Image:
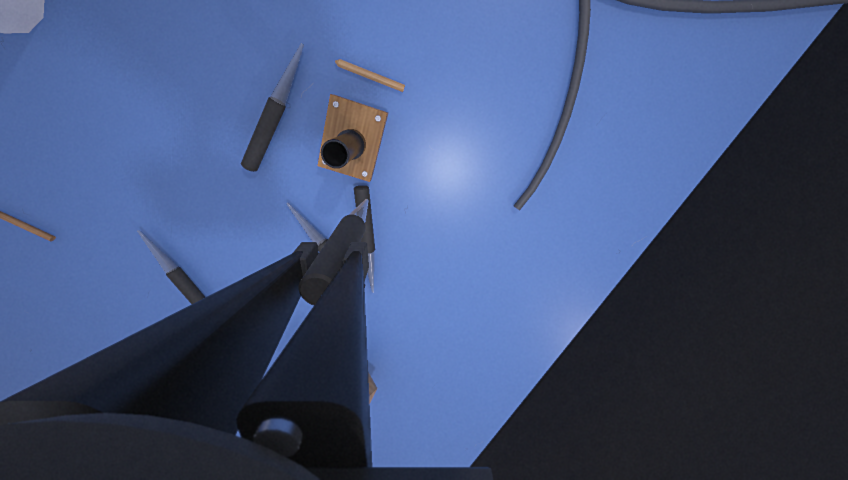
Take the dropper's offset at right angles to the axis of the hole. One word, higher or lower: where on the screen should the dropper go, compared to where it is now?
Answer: higher

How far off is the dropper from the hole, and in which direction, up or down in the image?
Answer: 27 mm down

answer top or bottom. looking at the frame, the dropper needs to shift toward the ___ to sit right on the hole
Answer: top

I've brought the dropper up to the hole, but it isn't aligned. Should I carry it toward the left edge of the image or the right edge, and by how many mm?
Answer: The left edge, 19 mm

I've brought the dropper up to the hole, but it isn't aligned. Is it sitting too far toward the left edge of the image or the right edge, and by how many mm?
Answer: The right edge, 19 mm

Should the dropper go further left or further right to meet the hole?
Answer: left
